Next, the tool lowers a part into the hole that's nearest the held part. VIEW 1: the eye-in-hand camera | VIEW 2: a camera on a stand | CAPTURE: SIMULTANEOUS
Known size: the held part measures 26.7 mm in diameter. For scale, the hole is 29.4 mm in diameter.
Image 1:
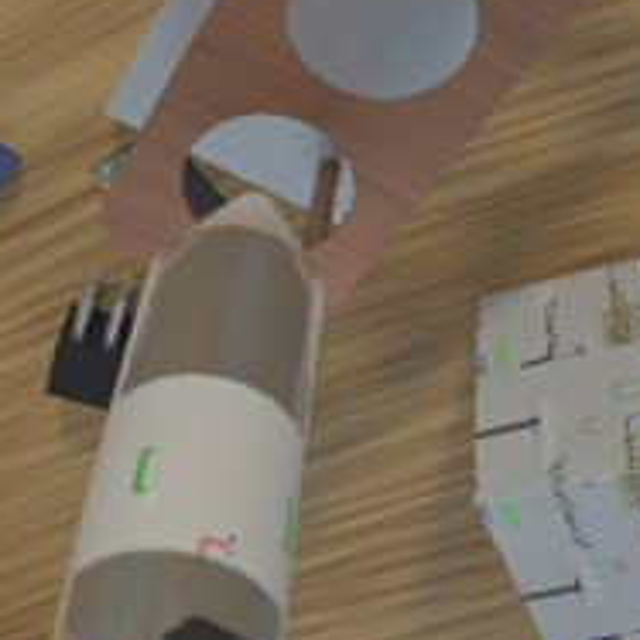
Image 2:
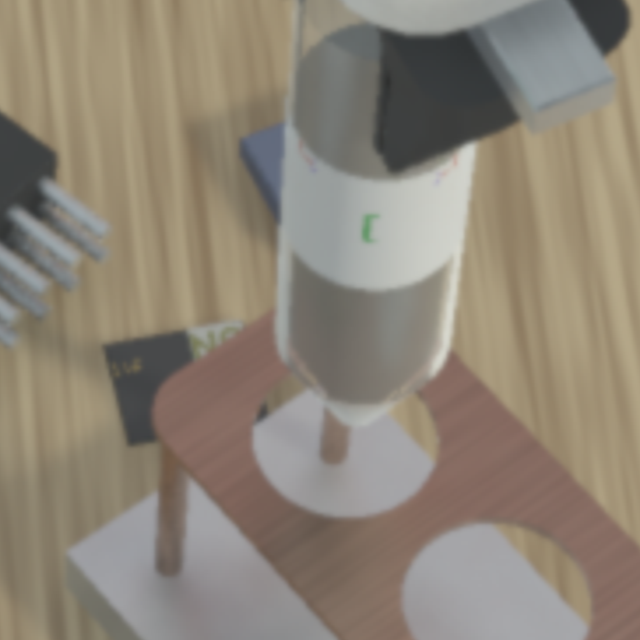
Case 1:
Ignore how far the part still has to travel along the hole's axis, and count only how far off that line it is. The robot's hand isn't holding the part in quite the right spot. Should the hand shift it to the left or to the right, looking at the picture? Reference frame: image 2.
It should shift it to the left.
